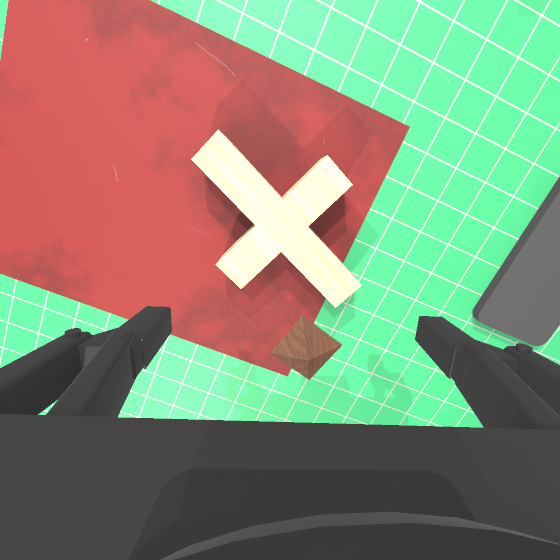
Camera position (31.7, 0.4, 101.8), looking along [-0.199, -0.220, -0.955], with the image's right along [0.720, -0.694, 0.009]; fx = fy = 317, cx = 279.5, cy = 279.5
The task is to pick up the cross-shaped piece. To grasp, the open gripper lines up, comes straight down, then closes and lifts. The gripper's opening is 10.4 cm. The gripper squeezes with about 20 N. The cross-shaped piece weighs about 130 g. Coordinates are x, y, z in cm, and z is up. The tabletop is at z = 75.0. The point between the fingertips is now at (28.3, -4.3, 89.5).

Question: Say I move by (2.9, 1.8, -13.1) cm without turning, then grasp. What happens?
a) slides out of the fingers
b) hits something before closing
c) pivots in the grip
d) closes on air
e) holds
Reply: e

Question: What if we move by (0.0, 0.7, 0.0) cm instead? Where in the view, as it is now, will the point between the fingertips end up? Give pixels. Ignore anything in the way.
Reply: (284, 313)

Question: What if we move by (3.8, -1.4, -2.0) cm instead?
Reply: (373, 273)

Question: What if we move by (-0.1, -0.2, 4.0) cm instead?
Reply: (304, 386)

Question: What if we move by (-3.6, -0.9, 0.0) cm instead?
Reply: (250, 387)

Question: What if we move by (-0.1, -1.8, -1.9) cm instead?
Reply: (316, 333)

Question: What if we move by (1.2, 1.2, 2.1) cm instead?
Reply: (299, 305)

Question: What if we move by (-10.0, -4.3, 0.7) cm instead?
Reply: (208, 515)
